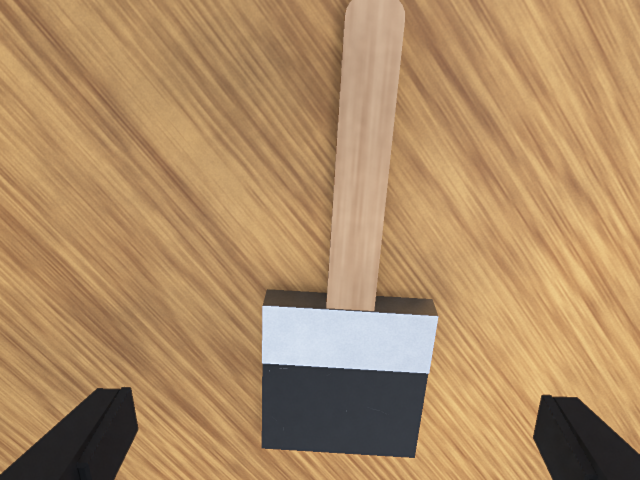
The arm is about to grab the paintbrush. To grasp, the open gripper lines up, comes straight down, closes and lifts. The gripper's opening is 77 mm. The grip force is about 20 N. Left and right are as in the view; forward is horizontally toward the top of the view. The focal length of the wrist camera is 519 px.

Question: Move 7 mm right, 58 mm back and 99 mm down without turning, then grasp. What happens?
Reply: It's held firmly, and lifts cleanly.
